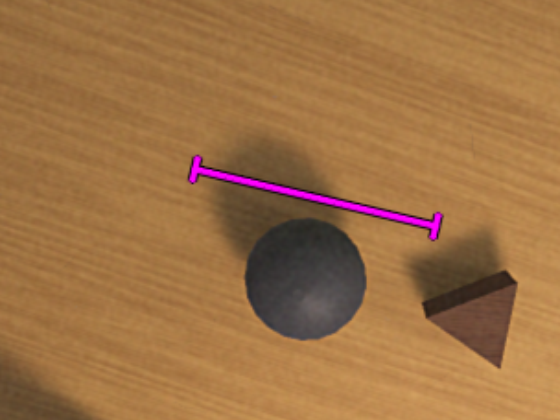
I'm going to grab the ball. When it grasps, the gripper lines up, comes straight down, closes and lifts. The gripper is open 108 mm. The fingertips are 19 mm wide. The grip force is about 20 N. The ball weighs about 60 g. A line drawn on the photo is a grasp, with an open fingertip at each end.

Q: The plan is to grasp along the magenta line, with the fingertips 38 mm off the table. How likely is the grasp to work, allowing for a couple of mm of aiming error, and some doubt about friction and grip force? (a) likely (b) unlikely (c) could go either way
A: b
